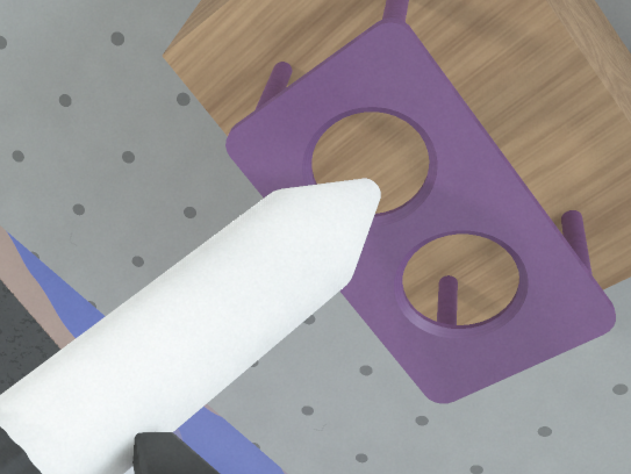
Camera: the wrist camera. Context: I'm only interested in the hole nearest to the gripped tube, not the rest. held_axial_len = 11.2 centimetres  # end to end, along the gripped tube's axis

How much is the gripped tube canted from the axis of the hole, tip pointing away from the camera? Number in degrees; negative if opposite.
-12
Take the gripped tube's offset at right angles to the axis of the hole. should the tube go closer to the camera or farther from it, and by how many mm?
farther from the camera, 0.7 mm
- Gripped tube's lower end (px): (368, 191)
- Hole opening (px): (368, 169)
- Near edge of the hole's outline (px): (378, 115)
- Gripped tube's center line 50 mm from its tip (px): (213, 314)
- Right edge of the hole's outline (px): (427, 176)
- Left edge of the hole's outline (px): (310, 162)
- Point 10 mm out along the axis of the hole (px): (364, 188)
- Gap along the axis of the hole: 12.4 mm
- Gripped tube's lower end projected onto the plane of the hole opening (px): (372, 167)
